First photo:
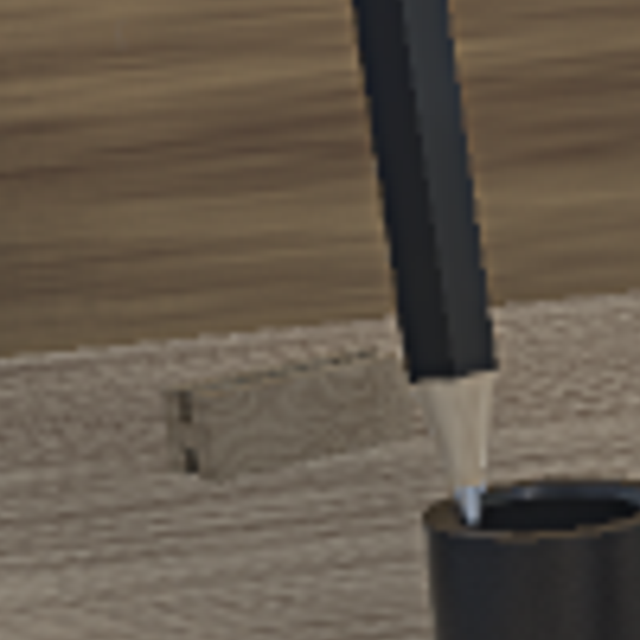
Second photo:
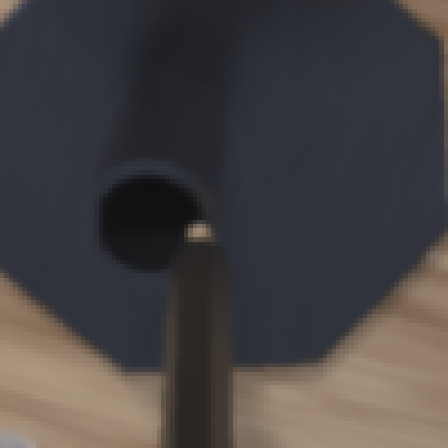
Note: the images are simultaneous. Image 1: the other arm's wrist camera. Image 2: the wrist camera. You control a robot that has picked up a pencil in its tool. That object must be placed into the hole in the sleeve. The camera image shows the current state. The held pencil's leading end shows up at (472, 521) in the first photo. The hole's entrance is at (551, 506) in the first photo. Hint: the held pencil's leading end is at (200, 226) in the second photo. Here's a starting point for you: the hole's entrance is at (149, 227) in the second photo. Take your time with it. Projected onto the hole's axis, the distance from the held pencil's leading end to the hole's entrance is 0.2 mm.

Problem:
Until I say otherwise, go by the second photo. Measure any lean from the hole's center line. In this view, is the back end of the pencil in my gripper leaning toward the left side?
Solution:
No

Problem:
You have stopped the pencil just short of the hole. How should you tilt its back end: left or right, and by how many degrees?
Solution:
Left, 3°

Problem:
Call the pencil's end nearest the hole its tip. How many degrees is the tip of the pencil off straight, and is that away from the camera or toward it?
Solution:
4°, toward the camera

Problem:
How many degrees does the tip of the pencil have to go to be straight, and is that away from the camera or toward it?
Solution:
4°, away from the camera

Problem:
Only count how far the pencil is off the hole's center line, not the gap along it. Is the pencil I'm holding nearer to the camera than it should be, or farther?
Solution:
It's nearer than it should be.

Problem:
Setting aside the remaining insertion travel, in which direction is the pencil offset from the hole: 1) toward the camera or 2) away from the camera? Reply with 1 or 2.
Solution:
1
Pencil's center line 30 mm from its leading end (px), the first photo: (418, 139)
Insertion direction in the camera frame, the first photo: [0.08, 0.93, 0.36]
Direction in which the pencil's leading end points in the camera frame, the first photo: [0.14, 0.94, 0.30]
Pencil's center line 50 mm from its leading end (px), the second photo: (197, 394)
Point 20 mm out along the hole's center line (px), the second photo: (138, 275)
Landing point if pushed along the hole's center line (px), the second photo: (200, 225)
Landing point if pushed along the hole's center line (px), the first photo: (473, 523)
